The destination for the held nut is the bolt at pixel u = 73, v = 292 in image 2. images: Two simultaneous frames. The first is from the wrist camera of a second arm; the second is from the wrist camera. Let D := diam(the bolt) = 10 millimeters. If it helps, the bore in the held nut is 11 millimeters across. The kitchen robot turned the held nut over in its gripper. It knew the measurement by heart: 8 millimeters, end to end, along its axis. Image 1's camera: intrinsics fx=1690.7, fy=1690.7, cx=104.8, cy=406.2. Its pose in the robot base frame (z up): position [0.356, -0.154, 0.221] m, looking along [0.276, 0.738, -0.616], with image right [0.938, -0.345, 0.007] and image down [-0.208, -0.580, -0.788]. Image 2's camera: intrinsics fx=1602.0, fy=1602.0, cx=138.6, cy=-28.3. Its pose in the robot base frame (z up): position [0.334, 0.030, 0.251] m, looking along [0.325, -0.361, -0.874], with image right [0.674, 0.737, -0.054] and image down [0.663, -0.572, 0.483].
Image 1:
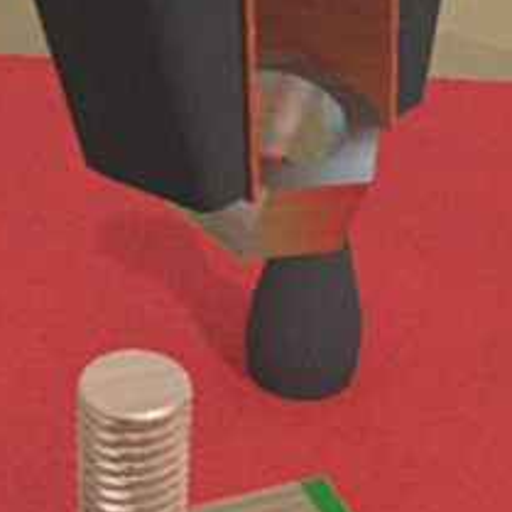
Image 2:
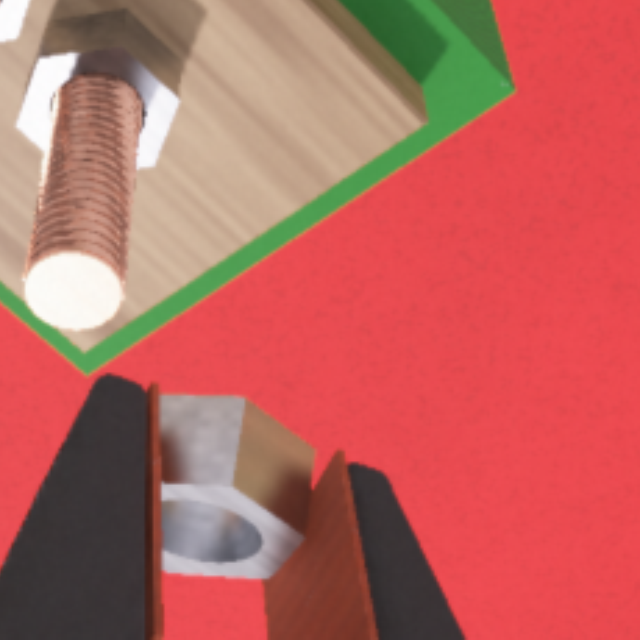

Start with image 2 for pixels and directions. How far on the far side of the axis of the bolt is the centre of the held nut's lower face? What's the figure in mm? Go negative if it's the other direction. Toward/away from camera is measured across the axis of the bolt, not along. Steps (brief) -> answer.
Image 2: leading end at (213, 441), bolt at (73, 292)
Image 1: leading end at (254, 189), bolt at (134, 381)
Let g be the gap along the axis, d the offset away from image 2's camera, and s the offset to the right in image 2
s ≈ 13.8 mm
In image 2 it looks 11.3 mm out along the axis: 0.65 g + 0.76 d - 0.05 s = 11.3
In image 1 it looks 16.7 mm out along the axis: 0.8 g - 0.24 d + 0.55 s = 16.7
Solving: g = 12.8 mm, d = 4.8 mm
So: 4.8
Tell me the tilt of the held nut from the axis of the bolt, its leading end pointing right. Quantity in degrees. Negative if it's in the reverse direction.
7
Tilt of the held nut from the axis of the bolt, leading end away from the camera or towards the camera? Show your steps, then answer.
If it were straight, the held nut would be seen about 45° from end-on
It's seen about 61° from end-on
Its back end leans 61 - 45 = 16° away from the camera, so its leading end points towards the camera
So: Towards
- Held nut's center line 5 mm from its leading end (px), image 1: (271, 146)
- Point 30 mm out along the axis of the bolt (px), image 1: (141, 61)
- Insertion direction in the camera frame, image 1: [-0.01, 0.79, 0.62]
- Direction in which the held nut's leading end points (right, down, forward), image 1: [-0.21, 0.61, 0.76]
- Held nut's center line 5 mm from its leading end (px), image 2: (204, 493)
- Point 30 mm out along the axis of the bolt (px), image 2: (38, 545)
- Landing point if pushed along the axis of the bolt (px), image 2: (215, 342)
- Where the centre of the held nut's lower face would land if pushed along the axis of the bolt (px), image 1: (246, 312)
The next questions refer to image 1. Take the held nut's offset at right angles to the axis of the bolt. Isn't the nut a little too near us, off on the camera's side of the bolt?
No
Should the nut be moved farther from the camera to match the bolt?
No
